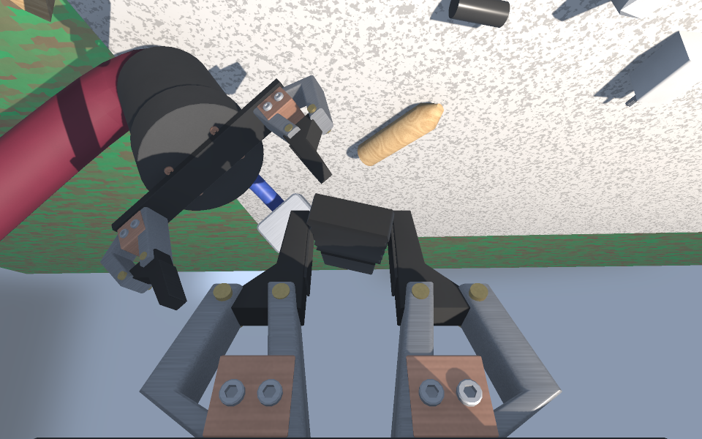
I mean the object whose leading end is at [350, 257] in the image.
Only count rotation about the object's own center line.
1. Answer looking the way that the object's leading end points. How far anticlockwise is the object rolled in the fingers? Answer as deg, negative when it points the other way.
-13
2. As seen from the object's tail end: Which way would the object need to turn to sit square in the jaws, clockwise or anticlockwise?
Anticlockwise
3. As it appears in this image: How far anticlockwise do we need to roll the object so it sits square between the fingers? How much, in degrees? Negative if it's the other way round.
+13
